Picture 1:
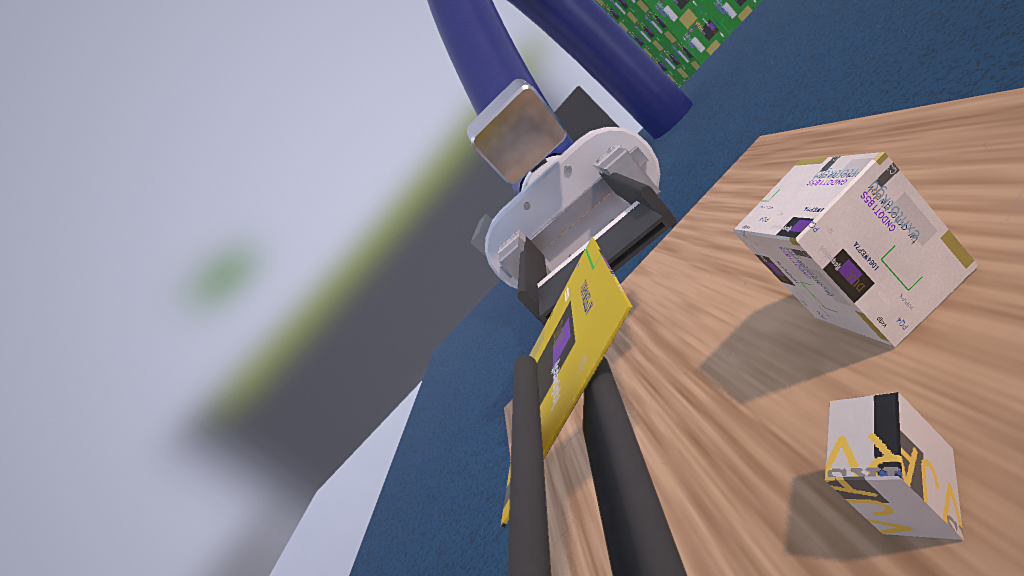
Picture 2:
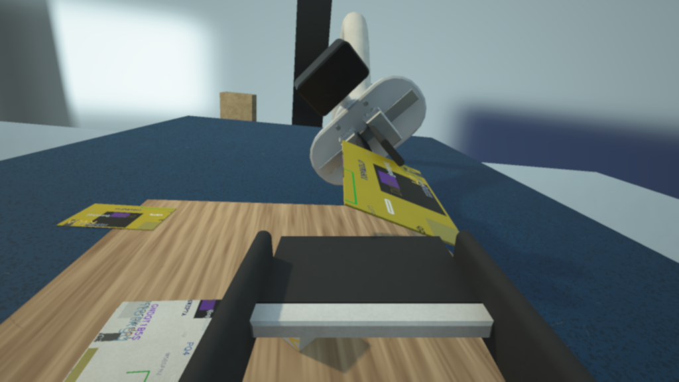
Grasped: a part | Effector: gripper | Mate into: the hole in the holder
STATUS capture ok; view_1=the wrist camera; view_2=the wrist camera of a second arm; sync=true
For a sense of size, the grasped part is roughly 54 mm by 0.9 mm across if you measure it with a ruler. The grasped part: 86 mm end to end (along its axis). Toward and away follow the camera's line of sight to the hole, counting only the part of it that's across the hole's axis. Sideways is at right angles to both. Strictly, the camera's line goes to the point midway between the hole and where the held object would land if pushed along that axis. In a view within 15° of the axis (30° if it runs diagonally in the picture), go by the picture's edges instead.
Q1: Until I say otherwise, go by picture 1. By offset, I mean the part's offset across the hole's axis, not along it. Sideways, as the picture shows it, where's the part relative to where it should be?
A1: Too far left

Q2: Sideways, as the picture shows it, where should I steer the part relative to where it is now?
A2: Further right

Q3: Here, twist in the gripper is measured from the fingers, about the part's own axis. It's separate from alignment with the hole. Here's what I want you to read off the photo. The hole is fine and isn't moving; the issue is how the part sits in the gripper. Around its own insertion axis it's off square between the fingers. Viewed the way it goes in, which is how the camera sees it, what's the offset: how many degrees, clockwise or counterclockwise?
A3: 26 degrees clockwise

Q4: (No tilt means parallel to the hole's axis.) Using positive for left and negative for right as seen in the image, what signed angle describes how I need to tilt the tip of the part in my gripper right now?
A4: 2°

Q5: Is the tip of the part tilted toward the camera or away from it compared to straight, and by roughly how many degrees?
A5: Away from the camera, 5°

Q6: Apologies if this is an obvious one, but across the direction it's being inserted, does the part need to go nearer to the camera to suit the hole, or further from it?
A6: nearer

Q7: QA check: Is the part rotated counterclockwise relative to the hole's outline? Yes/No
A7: Yes

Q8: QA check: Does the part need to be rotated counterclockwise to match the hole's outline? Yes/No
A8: No
